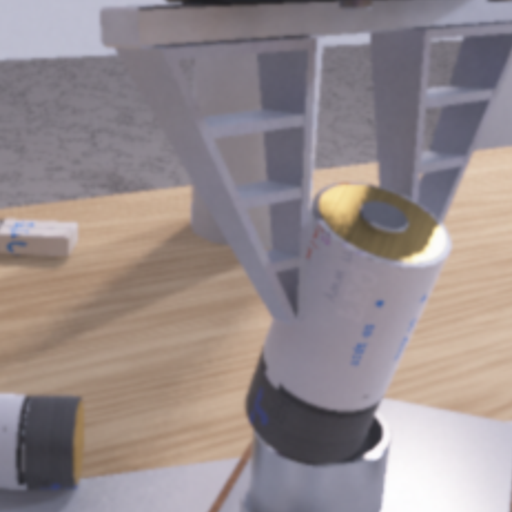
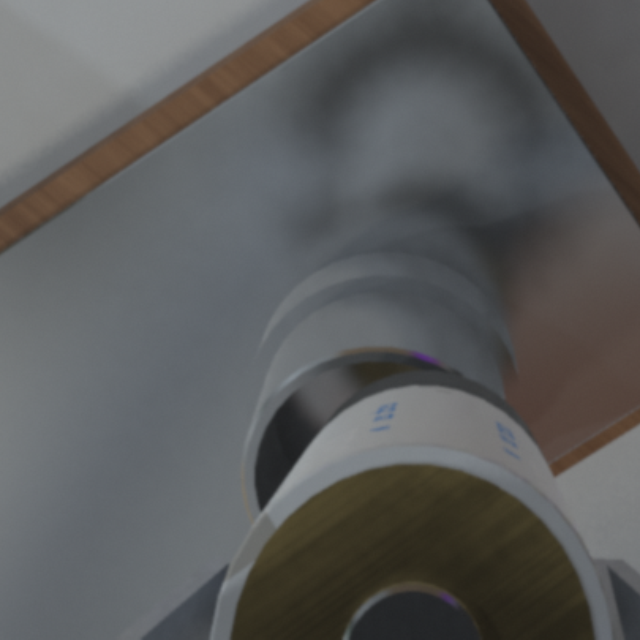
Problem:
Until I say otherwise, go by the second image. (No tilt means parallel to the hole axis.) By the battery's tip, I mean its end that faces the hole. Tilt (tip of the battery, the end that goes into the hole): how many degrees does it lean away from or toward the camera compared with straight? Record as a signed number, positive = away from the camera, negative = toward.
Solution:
18°

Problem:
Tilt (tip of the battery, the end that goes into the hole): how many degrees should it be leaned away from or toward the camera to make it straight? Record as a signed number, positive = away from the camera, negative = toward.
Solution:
-18°

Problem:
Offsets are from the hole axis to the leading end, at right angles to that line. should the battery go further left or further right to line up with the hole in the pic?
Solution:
further left
